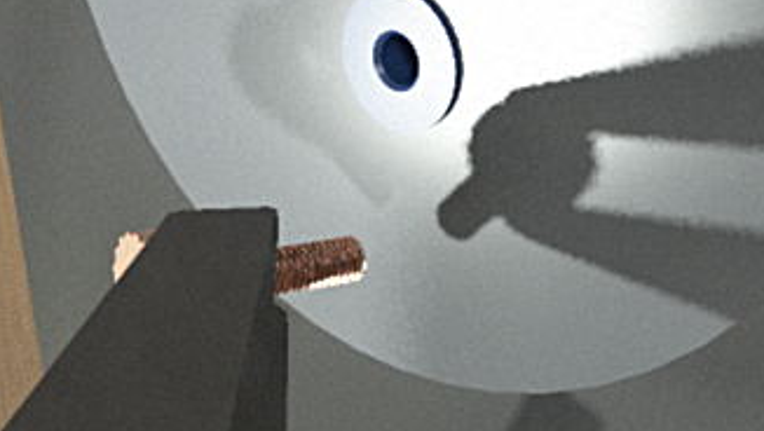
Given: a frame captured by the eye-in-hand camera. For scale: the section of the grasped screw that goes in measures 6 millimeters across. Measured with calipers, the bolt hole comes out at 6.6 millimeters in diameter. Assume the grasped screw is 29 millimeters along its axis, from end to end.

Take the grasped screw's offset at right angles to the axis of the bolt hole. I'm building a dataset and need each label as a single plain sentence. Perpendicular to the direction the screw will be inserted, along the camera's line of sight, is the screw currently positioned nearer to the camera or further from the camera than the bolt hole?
It is positioned further from the camera.
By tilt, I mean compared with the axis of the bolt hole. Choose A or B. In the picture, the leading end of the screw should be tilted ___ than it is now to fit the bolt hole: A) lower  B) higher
B
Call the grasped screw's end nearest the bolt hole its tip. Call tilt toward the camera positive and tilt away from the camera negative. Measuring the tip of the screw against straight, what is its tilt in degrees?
+8°
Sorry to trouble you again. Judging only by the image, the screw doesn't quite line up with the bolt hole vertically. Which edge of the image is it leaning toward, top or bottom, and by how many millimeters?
Bottom, 20.4 mm
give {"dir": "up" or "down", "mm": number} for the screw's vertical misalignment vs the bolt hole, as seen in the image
{"dir": "down", "mm": 20.4}
